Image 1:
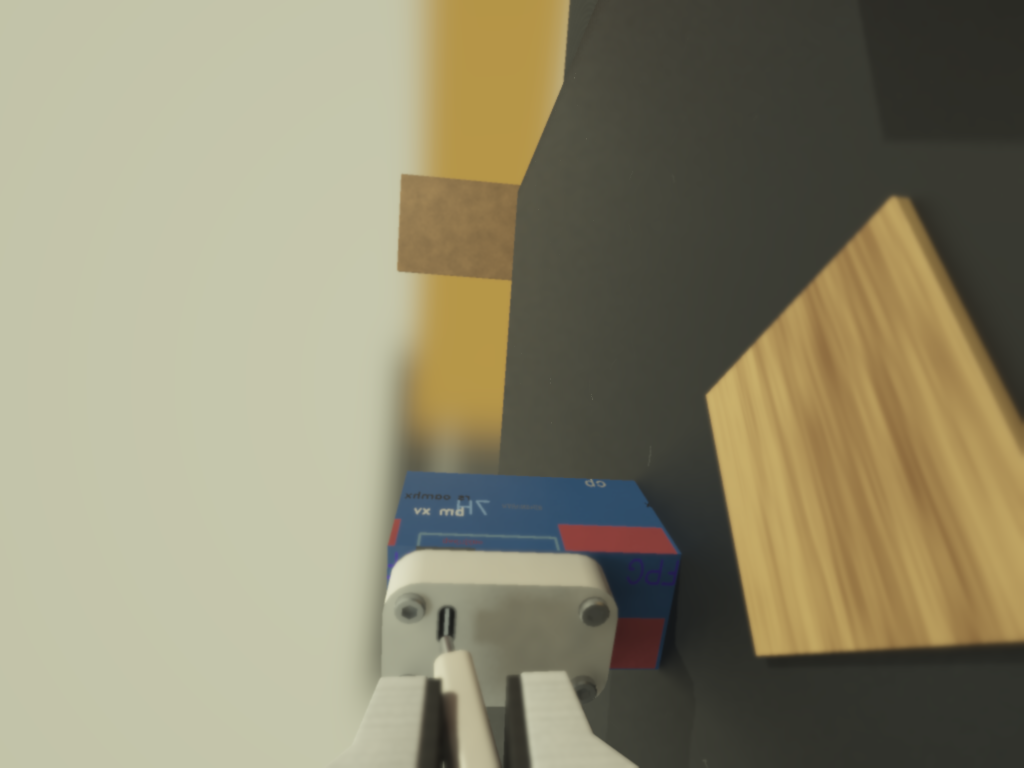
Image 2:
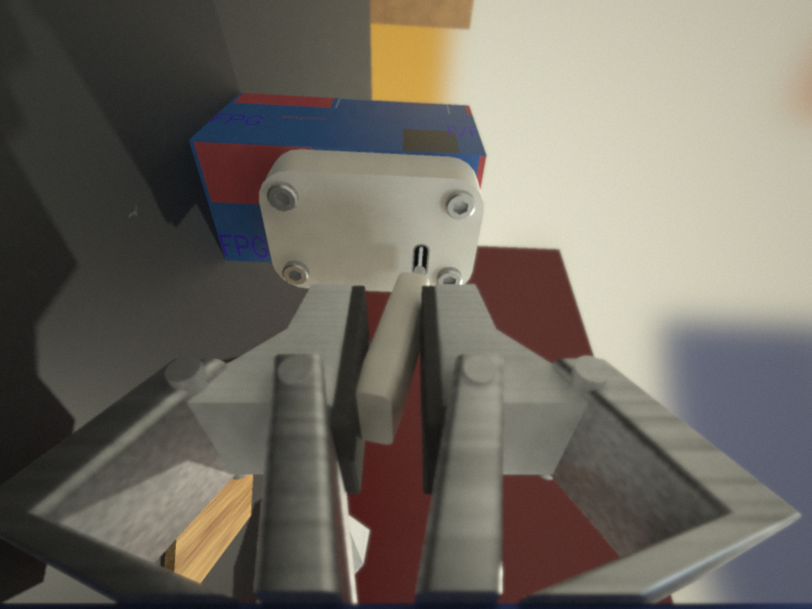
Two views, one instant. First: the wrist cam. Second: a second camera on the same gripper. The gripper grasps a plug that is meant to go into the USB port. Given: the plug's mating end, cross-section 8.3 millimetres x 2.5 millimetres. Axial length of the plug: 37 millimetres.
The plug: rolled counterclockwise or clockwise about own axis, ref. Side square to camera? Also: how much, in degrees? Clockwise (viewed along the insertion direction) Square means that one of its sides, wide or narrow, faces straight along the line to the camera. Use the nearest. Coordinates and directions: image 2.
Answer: counterclockwise, 13°
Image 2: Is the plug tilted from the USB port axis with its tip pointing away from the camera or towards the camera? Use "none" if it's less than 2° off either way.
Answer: away
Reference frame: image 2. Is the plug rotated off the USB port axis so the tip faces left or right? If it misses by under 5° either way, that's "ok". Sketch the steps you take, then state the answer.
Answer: Tip at [420, 280]
30 mm back along its center line: [386, 384]
If it were straight, that would be at [423, 391]
The difference has a component of 37.1 px left
At about 5.86 px/mm, that's 37.1 / 5.86 = 6.3 mm
Its tail end leans asin(6.3 / 30) = 12° that way, so its tip points right
=> right
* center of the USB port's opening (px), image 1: [446, 625]
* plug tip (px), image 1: [445, 652]
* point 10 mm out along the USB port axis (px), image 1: [443, 663]
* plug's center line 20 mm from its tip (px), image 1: [467, 751]
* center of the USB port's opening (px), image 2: [420, 260]
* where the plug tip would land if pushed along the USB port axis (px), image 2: [419, 261]
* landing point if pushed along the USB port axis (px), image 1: [447, 624]
